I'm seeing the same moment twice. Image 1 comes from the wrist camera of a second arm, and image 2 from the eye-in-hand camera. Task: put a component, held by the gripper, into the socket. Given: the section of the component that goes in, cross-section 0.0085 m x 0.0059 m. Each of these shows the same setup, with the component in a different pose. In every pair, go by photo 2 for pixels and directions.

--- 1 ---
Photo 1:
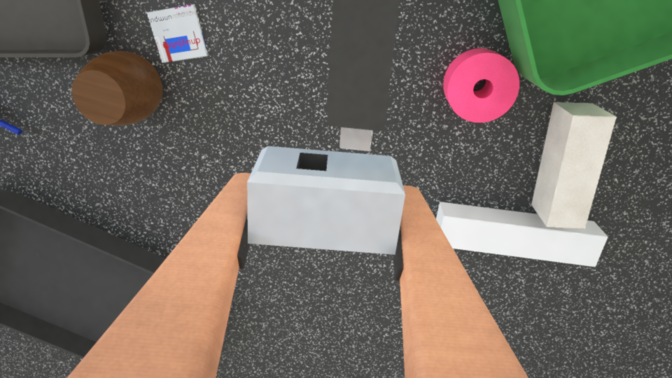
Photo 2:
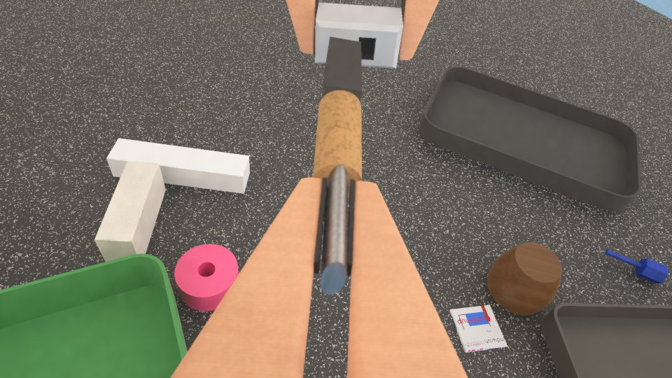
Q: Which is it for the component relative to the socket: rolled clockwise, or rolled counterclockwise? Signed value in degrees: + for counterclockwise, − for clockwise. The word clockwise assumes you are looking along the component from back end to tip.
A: -6.5
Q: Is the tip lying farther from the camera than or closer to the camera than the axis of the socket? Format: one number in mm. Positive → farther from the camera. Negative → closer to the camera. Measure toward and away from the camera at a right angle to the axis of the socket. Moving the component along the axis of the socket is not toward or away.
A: -2.2
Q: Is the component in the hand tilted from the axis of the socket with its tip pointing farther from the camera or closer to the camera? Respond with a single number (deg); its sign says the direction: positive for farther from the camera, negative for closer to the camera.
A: 1.8
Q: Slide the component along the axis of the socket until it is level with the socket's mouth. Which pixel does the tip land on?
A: [343, 42]
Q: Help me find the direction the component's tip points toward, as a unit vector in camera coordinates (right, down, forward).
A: [0.03, -0.70, 0.71]

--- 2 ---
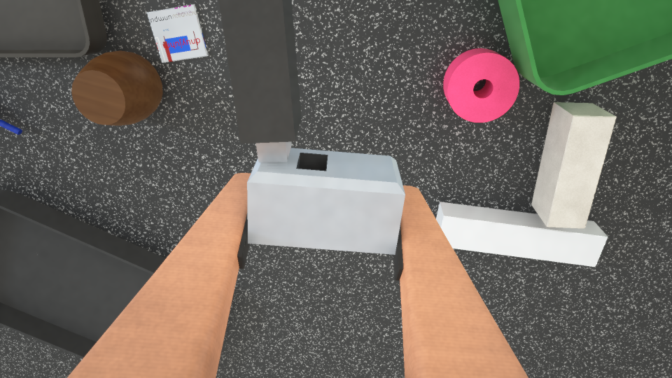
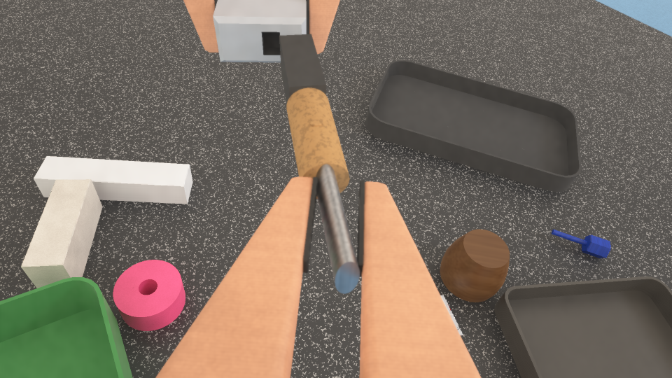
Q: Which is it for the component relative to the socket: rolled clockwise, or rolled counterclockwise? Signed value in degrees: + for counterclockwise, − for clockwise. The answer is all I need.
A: 0.0
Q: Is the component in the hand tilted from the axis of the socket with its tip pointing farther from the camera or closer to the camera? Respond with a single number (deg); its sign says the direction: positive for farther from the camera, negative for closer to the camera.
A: 1.1
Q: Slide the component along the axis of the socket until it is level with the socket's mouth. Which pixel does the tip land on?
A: [294, 45]
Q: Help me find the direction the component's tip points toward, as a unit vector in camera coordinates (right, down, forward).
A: [-0.18, -0.71, 0.68]

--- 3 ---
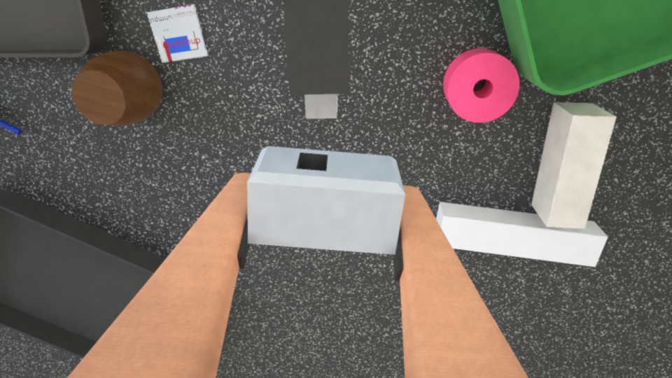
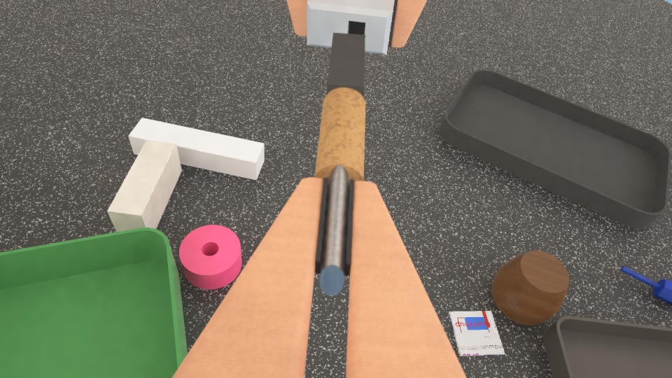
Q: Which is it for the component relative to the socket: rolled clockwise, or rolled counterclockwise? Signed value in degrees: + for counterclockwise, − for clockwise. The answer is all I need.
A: 0.0
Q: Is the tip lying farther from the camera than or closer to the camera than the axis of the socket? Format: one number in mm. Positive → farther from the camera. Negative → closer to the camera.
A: -0.8
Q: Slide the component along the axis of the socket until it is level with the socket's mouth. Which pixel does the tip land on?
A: [352, 29]
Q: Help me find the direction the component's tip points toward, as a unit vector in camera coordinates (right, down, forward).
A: [0.06, -0.73, 0.69]

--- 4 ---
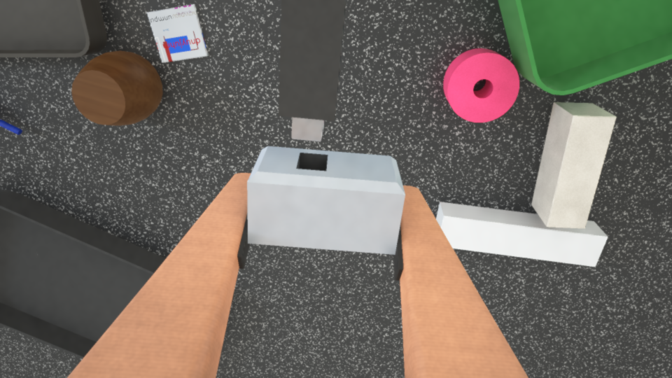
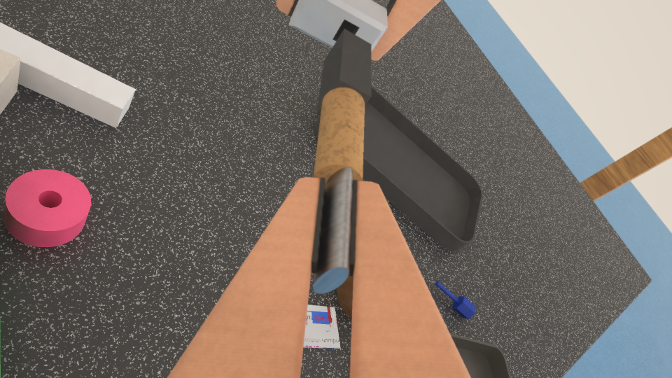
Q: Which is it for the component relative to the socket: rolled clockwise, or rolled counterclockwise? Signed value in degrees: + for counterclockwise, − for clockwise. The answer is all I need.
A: -1.2
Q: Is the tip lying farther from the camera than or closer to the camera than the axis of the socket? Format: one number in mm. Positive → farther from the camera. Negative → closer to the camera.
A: 1.1
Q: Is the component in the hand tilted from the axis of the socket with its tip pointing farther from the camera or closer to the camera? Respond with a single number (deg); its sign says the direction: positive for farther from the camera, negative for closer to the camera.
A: 0.1
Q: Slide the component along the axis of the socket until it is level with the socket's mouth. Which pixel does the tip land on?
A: [348, 36]
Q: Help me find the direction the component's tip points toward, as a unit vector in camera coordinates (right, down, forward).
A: [0.06, -0.73, 0.69]

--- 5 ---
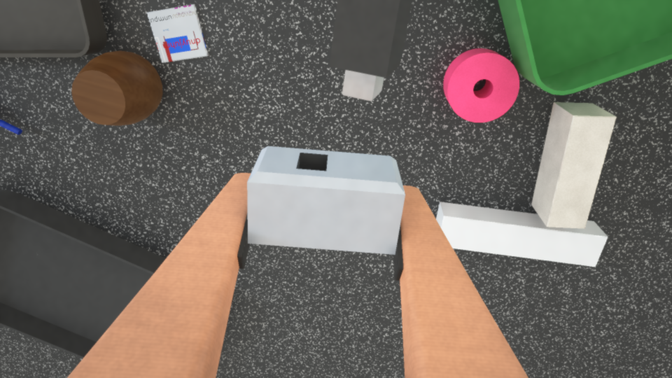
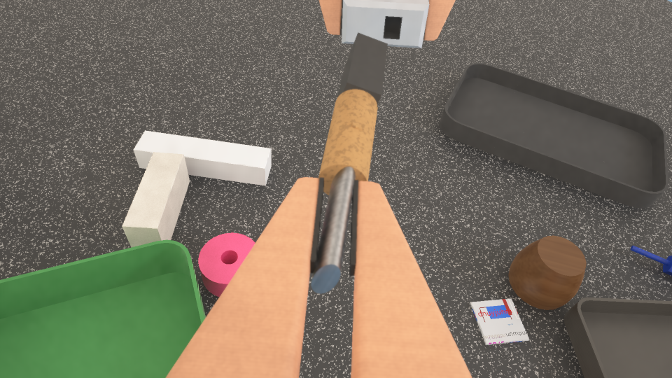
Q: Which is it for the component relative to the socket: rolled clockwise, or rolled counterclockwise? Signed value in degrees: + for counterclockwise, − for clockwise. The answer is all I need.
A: -16.8
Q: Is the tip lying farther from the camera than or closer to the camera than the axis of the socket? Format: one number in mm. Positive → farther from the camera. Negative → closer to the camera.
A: 0.0
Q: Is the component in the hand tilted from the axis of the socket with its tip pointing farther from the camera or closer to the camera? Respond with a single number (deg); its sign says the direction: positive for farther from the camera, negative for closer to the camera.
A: 0.4
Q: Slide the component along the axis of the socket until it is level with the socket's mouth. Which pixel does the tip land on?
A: [368, 27]
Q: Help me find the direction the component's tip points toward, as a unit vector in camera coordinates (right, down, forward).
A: [0.14, -0.71, 0.69]

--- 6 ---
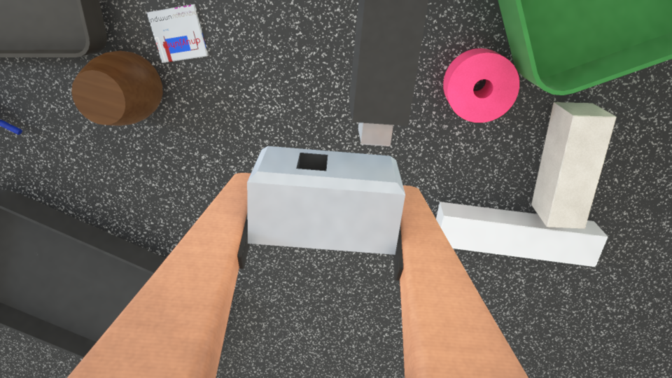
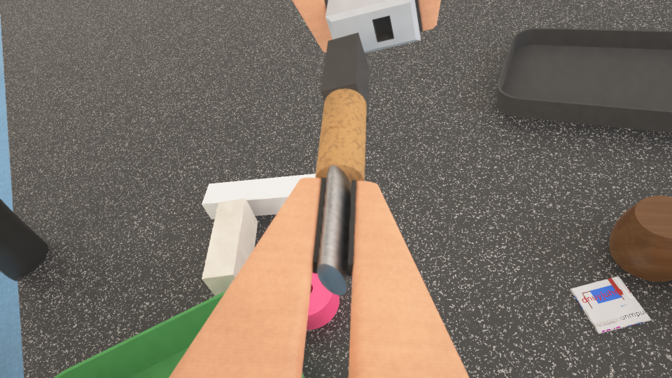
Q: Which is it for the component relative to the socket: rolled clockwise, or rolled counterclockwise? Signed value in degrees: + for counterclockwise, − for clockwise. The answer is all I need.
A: 2.1
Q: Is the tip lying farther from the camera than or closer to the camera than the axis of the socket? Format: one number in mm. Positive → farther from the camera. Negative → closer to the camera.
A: 3.7
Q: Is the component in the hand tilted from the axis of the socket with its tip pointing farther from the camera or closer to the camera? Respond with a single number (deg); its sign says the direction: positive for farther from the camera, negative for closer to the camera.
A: 0.0
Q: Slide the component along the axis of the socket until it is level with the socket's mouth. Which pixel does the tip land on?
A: [350, 39]
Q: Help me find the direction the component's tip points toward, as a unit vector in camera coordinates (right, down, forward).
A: [0.06, -0.72, 0.69]
